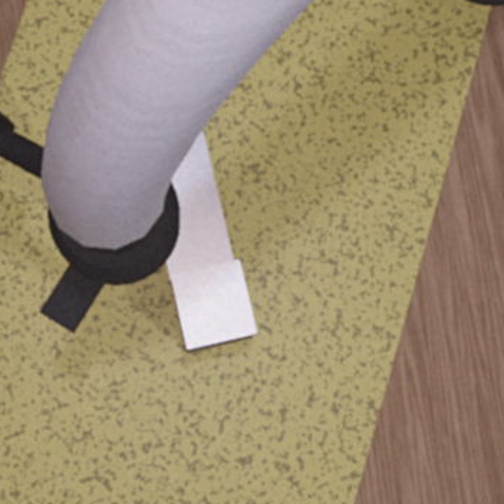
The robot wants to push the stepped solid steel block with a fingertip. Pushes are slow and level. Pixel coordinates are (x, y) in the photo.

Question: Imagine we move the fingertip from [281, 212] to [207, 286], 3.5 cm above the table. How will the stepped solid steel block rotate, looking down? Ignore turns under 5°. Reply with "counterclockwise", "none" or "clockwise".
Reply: clockwise
